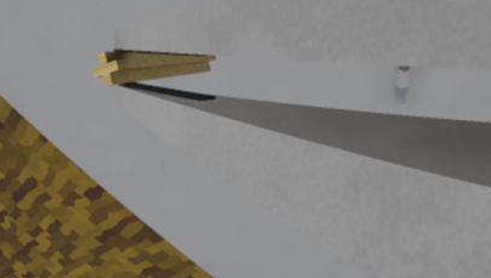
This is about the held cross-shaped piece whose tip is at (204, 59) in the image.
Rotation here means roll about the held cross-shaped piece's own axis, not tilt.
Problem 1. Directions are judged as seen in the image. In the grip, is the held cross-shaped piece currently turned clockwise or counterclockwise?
counterclockwise
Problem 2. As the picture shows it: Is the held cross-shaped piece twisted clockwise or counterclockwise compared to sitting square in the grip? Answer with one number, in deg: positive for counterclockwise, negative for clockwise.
17
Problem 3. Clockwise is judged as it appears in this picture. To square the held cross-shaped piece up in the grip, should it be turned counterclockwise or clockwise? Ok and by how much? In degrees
17 degrees clockwise
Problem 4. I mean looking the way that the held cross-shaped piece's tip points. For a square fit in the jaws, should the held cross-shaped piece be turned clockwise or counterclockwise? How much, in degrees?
17 degrees clockwise
